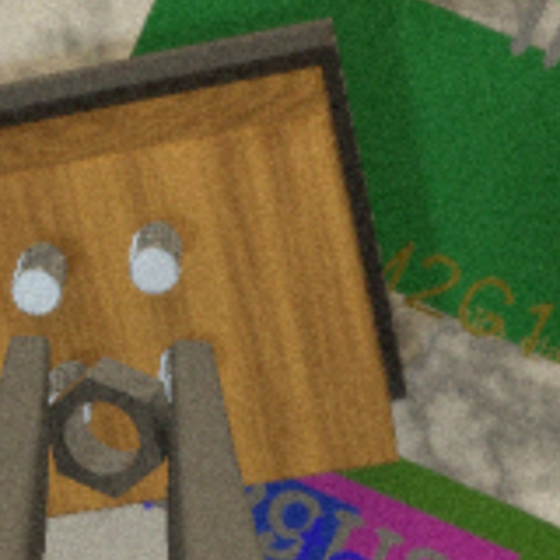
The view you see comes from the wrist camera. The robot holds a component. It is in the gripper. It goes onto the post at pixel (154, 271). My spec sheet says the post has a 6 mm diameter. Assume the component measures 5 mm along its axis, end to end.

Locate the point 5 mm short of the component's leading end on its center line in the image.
x=102, y=437
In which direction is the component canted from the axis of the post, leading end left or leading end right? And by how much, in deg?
14 deg right
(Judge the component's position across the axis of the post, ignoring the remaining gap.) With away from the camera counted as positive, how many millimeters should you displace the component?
8.9 mm
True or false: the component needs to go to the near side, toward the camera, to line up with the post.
False
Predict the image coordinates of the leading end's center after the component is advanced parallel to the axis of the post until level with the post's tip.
x=154, y=197
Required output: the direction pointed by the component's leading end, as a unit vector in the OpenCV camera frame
[0.35, -0.22, 0.91]
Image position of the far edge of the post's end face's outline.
x=150, y=294
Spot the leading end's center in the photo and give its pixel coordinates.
x=120, y=415
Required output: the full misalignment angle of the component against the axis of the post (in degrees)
14
